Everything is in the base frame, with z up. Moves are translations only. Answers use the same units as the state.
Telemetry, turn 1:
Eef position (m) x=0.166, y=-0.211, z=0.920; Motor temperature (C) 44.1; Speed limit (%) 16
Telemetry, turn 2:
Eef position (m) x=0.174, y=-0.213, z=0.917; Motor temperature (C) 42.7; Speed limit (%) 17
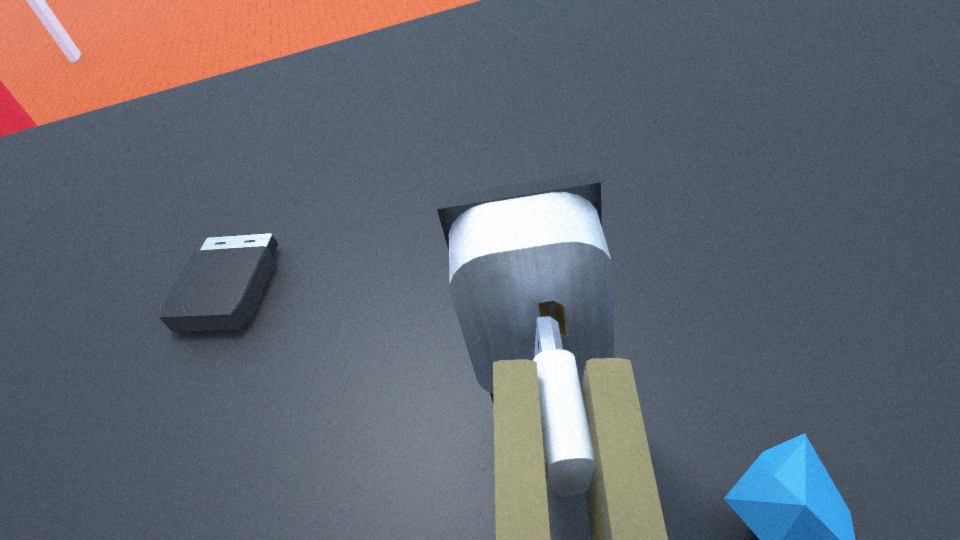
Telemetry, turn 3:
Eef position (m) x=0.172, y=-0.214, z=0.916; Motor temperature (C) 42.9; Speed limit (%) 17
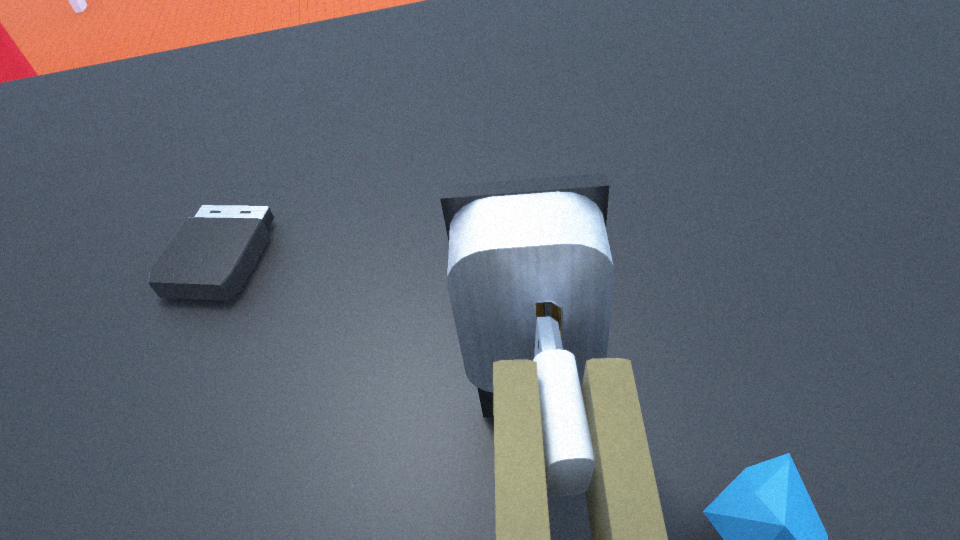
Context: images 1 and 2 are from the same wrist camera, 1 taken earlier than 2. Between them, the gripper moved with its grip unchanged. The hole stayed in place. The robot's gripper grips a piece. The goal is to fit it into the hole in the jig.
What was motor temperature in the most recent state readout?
42.9 C
